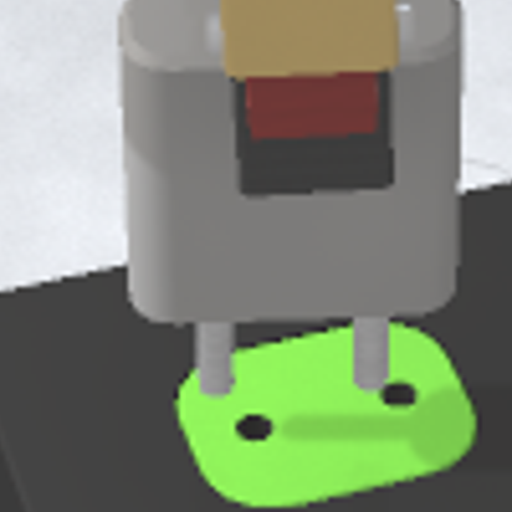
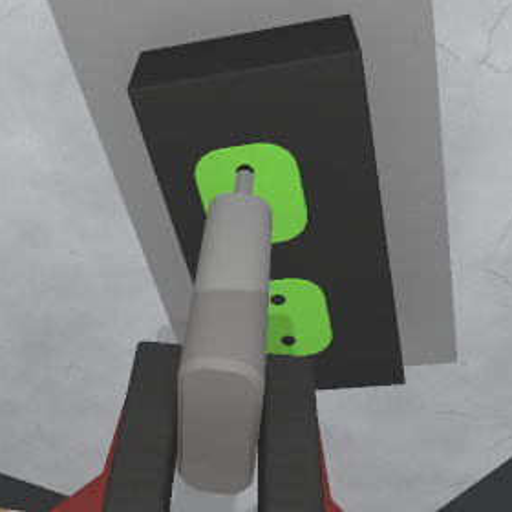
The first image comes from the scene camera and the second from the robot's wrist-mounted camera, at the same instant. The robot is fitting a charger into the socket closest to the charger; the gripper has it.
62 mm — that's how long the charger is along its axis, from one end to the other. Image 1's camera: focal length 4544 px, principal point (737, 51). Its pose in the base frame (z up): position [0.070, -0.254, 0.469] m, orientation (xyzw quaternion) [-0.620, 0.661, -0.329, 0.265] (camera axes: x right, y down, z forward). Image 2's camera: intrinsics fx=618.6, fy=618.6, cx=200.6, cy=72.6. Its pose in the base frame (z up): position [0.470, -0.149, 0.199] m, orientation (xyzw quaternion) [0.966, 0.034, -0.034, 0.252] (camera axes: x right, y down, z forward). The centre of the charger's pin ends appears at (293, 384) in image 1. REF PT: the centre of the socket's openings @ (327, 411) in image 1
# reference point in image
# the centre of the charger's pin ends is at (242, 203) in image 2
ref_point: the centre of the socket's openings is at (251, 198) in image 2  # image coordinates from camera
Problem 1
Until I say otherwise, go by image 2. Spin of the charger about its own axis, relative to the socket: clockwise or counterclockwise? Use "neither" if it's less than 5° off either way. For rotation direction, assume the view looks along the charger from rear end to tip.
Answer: Clockwise

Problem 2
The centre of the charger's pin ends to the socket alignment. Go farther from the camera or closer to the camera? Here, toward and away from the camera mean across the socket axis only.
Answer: Farther

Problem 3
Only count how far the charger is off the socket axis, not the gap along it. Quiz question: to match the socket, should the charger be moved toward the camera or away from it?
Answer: Away from it

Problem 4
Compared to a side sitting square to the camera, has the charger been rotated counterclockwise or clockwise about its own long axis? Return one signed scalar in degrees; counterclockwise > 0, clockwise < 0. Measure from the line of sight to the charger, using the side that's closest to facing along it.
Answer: 2

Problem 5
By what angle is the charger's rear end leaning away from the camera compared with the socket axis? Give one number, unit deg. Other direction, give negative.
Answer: 0
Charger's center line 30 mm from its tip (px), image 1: (292, 213)
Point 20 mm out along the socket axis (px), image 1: (327, 295)
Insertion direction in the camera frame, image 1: [-0.06, 0.76, 0.64]
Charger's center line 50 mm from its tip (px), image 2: (223, 374)
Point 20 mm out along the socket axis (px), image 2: (250, 251)
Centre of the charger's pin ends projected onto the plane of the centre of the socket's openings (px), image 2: (243, 185)
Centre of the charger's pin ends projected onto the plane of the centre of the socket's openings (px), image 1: (293, 426)

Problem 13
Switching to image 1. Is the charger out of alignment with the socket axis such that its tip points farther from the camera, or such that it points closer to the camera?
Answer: Farther
